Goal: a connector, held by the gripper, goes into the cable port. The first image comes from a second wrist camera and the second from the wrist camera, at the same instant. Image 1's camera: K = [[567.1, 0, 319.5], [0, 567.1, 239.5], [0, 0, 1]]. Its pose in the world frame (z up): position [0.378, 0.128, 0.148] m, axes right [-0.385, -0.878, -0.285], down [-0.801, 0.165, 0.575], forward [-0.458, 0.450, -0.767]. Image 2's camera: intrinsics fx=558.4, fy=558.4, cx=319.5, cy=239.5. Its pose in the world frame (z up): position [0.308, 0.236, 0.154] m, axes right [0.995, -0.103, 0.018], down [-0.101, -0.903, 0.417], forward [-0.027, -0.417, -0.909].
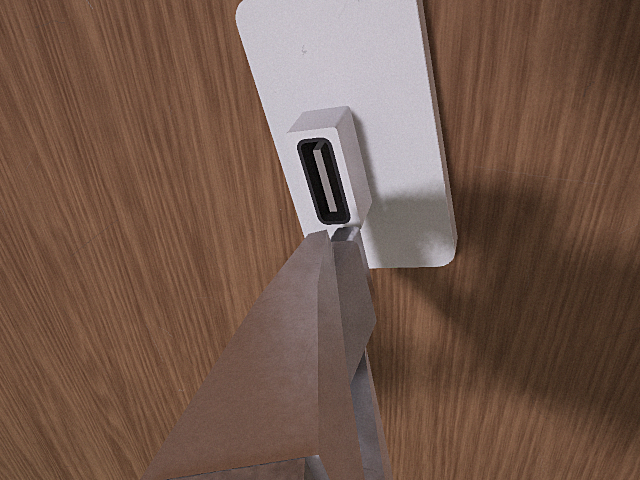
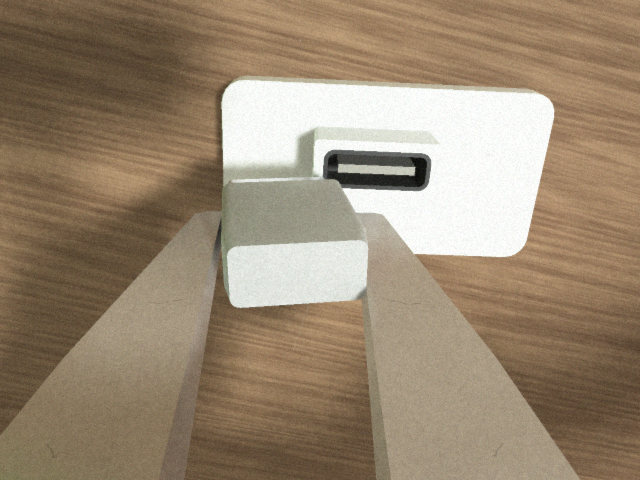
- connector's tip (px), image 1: (356,264)
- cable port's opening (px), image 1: (324,183)
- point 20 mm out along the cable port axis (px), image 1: (301,224)
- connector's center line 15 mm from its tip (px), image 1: (340,293)
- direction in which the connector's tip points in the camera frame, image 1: [0.32, -0.46, 0.83]
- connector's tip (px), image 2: (278,191)
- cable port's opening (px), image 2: (376,170)
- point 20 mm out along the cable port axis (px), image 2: (387,199)
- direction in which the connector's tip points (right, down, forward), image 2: [-0.15, -0.41, 0.90]
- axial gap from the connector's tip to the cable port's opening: 4.8 mm
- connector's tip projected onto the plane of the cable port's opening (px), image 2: (279,185)
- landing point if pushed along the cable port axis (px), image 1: (360,254)
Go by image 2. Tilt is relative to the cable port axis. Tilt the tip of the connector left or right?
Right
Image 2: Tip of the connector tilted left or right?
Left
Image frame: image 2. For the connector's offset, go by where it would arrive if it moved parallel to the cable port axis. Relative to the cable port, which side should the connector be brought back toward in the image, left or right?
Right
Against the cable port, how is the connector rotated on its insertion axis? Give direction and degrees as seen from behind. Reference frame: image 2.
Anticlockwise 2°
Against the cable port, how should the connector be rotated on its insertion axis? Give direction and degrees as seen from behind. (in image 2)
Clockwise 2°
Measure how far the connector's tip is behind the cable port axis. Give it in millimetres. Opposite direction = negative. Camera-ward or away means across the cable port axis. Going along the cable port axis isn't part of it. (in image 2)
1.2
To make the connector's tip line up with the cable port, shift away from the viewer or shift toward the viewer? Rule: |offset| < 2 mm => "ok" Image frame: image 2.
ok
